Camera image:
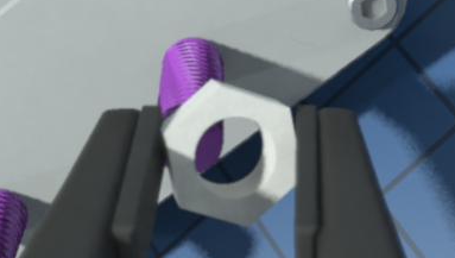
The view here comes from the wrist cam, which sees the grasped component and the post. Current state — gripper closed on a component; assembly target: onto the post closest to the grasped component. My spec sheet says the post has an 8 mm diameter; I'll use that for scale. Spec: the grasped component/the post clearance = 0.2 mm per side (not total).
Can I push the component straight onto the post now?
No. Swing the component's back end 8° left and 19° to the far side, pivoting on its leading end. Move the component 4.0 mm left and 1.3 mm to the far side. Then slide it straight on.
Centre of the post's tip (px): (187, 144)
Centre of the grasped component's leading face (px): (224, 146)
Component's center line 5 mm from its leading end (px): (232, 154)
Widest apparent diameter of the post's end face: 70 px
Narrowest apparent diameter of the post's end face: 61 px
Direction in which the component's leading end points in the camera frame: [-0.24, -0.10, 0.97]
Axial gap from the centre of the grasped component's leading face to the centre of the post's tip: 2.4 mm
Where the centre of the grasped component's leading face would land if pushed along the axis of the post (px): (224, 135)
